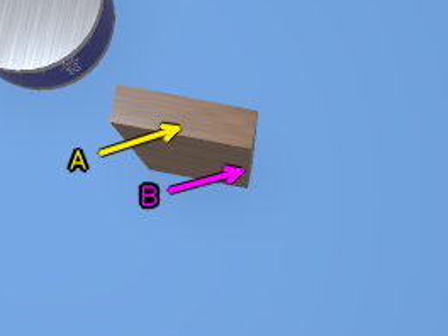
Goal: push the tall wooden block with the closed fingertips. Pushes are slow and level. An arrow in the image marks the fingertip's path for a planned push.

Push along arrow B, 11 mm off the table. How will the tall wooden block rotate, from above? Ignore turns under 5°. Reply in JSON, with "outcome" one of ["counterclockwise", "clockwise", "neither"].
{"outcome": "counterclockwise"}
